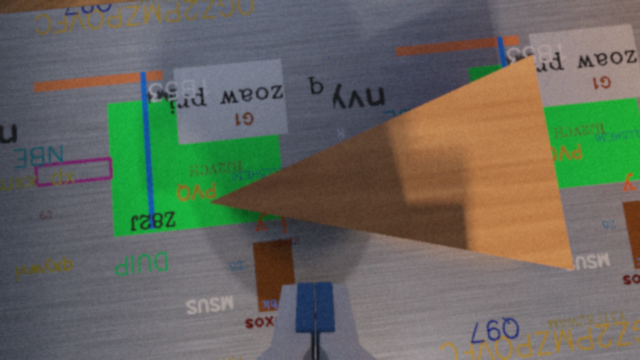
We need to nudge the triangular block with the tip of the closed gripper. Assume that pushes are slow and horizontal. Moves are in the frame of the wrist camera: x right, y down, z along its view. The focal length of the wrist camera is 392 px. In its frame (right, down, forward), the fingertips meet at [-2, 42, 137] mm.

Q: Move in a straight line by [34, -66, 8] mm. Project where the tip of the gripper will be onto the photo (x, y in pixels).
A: [407, 116]

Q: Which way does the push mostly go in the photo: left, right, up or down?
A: up

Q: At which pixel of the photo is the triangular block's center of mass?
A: [427, 178]

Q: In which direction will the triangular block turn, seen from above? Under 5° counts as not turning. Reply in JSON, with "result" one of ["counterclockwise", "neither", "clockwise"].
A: {"result": "clockwise"}
